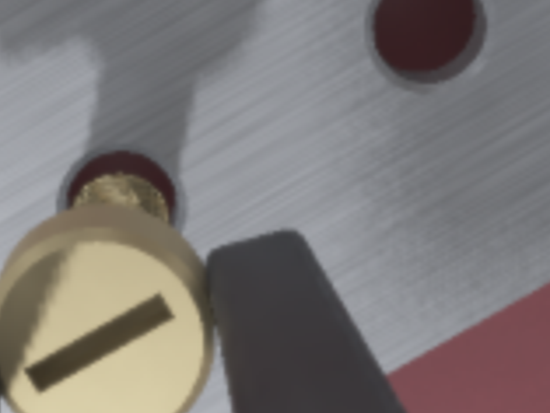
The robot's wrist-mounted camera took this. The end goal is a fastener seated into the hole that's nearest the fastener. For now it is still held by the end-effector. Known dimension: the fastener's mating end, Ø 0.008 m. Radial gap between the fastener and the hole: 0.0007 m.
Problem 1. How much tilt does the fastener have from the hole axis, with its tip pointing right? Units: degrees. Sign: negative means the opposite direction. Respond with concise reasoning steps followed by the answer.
Tip at [120, 220]
30 mm back along its center line: [102, 322]
If it were straight, that would be at [120, 317]
The difference has a component of 18.4 px left
At about 14.92 px/mm, that's 18.4 / 14.92 = 1.2 mm
Its back end leans asin(1.2 / 30) = 2° that way, so its tip points right
So: +2

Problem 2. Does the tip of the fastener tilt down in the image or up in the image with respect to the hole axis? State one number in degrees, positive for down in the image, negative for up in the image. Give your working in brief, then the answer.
Tip at [120, 220]
30 mm back along its center line: [102, 322]
If it were straight, that would be at [120, 317]
The difference has a component of 5.0 px down in the image
At about 14.4 px/mm, that's 5.0 / 14.4 = 0.3 mm
Its back end leans asin(0.3 / 30) = 1° that way, so its tip points up in the image
So: -1
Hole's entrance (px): [121, 208]
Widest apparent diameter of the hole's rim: 113 px
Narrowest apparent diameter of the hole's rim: 110 px
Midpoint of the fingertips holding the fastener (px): [101, 313]

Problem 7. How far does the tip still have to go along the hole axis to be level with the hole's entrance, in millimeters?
Hard to tell when looking along the axis: roughly 0 to 20 mm. A side view would help.
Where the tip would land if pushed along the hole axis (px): [120, 203]
